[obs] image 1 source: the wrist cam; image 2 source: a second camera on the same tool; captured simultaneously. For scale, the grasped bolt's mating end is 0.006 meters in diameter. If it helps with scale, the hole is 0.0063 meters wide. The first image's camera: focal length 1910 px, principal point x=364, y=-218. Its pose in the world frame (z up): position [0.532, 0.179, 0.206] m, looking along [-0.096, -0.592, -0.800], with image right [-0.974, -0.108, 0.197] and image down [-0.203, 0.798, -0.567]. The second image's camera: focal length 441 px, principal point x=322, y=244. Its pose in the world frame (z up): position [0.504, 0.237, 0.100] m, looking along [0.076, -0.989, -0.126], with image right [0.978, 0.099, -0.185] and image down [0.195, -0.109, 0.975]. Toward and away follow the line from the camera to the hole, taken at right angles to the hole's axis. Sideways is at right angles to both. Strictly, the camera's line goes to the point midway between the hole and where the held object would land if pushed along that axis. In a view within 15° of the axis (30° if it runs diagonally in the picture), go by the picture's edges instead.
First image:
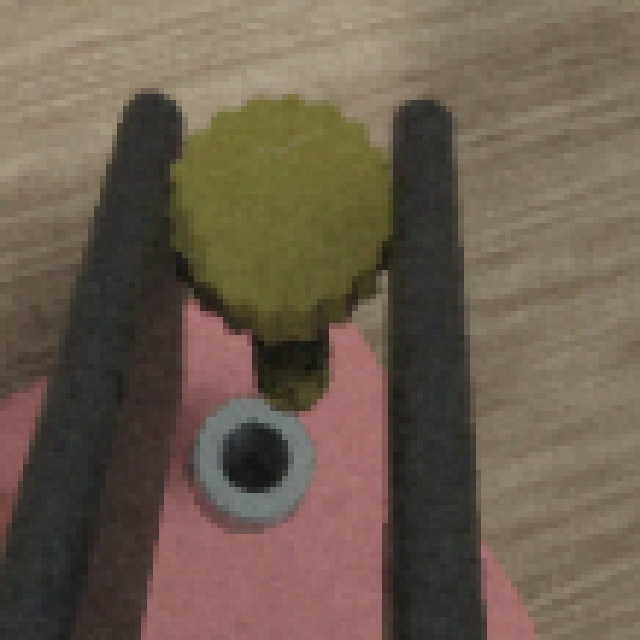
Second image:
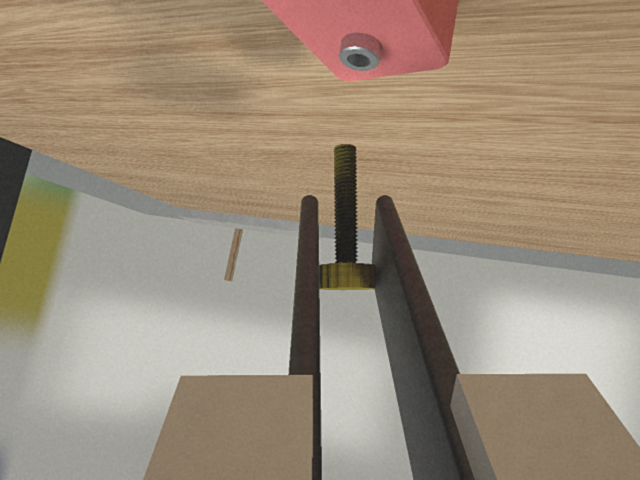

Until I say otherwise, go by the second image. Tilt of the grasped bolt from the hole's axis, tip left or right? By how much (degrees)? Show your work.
Tip at x=345, y=147
30 mm back along its center line: x=346, y=265
If it were straight, that would be at x=323, y=263
The difference has a component of 22.9 px right
At about 4.09 px/mm, that's 22.9 / 4.09 = 5.6 mm
Its rear end leans asin(5.6 / 30) = 11° that way, so its tip points left
Final answer: 11° left
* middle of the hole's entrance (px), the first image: x=254, y=457
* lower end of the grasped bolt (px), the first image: x=292, y=377
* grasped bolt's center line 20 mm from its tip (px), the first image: x=286, y=287
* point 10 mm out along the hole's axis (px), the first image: x=273, y=423
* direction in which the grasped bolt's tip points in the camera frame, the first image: [-0.01, 0.56, 0.83]
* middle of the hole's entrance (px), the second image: x=358, y=60
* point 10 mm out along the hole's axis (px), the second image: x=352, y=96
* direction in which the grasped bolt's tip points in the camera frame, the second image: [0.00, -0.99, 0.15]
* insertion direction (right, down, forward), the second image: [0.18, -0.97, 0.13]
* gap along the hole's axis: 24.3 mm
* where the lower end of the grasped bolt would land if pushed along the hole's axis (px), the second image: x=361, y=59
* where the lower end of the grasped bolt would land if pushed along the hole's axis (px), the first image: x=246, y=465

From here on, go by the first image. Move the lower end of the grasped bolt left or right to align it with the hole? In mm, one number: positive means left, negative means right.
-0.3
